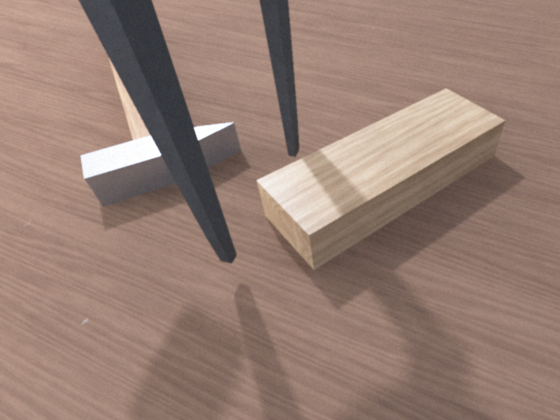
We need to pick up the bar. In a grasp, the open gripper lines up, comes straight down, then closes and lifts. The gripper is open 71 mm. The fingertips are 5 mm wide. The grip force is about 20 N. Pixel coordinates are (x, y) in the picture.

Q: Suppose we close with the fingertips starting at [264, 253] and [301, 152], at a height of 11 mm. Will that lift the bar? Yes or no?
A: No
